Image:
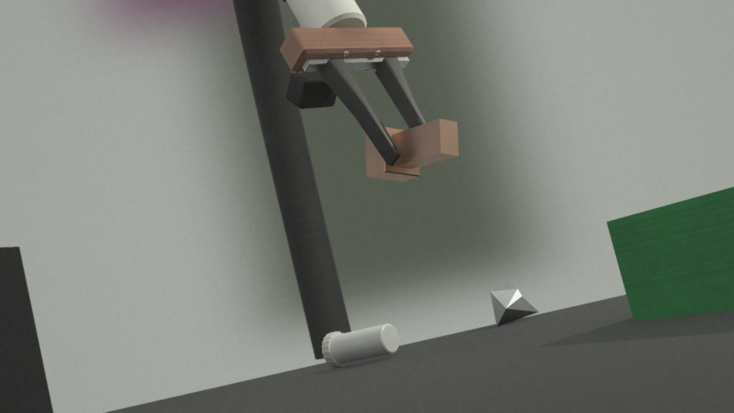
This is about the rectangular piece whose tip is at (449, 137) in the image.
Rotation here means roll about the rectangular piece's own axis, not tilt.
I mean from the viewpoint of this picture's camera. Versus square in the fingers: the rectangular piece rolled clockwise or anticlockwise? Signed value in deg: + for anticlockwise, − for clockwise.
-12
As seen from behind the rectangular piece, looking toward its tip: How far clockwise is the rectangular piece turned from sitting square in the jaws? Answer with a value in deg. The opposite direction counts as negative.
-12
